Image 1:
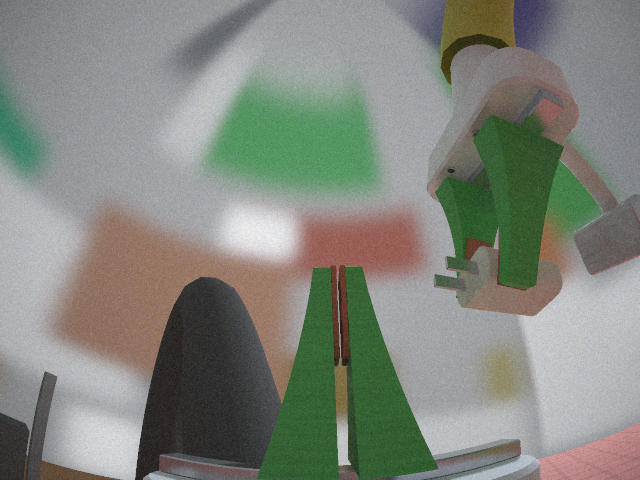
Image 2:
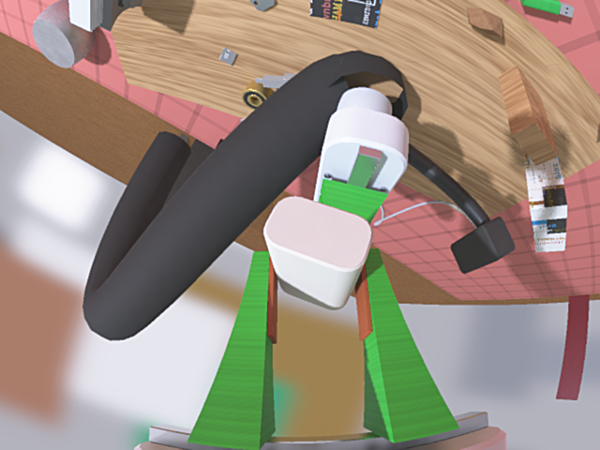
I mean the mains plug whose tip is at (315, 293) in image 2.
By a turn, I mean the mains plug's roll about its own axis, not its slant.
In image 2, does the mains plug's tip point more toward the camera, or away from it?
away

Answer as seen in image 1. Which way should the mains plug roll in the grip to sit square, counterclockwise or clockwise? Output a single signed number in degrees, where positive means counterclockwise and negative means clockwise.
-24
